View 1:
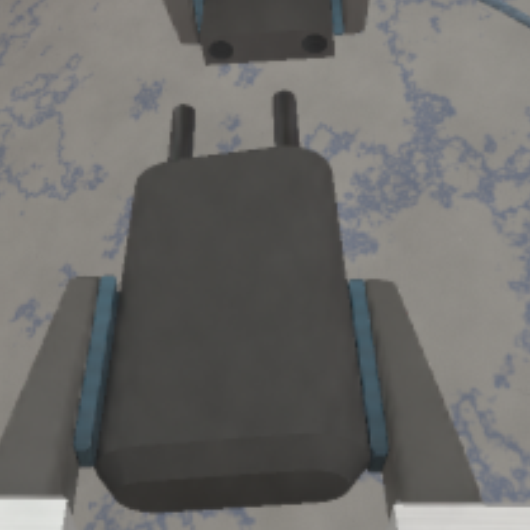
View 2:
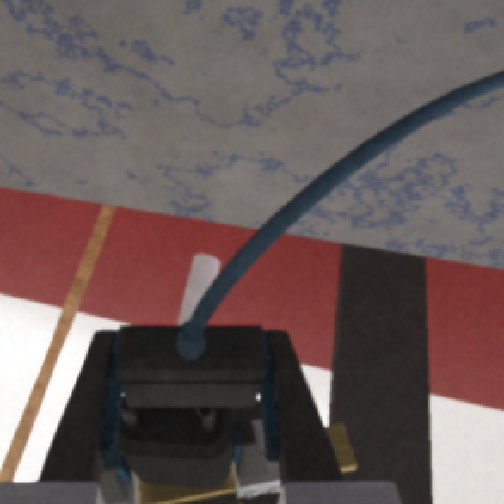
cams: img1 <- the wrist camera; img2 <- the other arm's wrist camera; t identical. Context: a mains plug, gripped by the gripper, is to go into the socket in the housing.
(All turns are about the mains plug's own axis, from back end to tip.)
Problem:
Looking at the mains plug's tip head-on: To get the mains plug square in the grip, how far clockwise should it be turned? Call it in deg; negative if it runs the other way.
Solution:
-12
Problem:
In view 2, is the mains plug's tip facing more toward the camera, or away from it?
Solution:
toward
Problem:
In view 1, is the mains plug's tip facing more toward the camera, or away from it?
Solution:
away
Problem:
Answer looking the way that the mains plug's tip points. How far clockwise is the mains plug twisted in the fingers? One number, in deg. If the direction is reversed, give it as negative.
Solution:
-12
